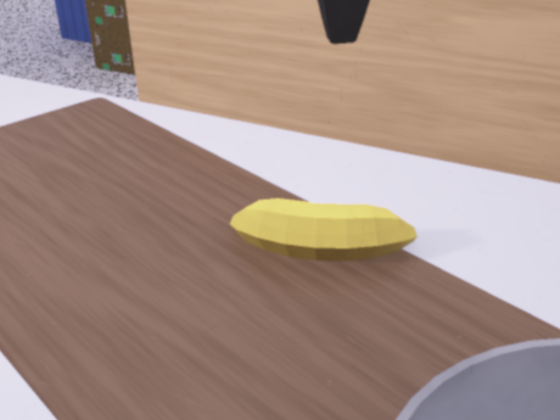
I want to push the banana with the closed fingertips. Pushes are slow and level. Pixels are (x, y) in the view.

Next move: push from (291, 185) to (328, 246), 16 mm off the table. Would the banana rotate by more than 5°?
Yes
